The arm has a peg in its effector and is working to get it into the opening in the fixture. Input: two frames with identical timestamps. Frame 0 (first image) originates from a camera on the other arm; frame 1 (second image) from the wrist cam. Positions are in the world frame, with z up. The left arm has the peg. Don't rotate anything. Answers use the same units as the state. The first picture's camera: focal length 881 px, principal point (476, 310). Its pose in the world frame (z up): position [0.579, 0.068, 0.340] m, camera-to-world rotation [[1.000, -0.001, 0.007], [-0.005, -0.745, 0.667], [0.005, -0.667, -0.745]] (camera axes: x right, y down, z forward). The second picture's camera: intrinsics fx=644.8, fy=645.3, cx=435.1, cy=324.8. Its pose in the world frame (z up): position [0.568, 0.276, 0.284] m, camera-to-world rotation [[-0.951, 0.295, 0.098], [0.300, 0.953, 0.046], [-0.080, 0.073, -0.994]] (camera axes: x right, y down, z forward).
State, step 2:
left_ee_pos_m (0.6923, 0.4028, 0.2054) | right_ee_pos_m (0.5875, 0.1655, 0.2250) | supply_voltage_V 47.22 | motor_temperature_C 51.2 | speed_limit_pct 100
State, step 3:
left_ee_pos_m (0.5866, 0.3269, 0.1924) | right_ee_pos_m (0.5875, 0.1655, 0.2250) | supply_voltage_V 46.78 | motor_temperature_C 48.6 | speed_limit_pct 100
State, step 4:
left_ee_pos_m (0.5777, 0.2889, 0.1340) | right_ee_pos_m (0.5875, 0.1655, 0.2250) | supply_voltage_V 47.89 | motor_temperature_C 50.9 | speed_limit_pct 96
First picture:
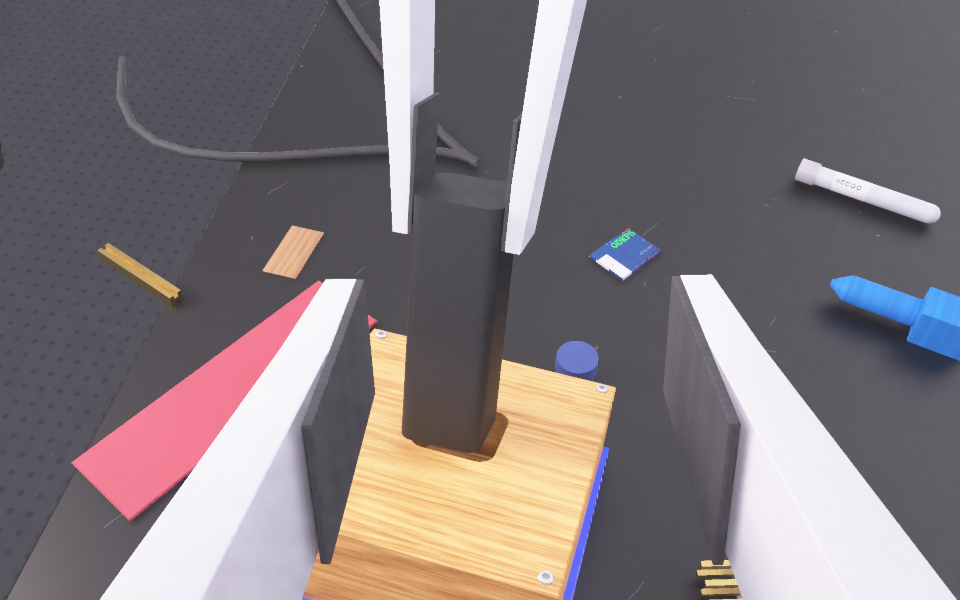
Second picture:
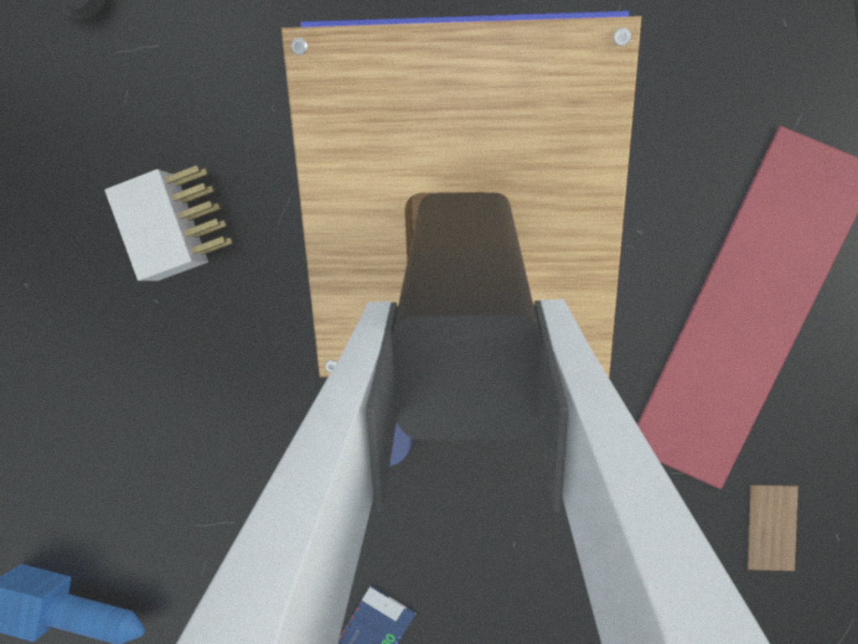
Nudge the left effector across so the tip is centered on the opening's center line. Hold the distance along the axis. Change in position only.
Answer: (0.0043, -0.0002, -0.0004)
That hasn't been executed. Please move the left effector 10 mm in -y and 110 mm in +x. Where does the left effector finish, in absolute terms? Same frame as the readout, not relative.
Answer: (0.6877, 0.2789, 0.1340)
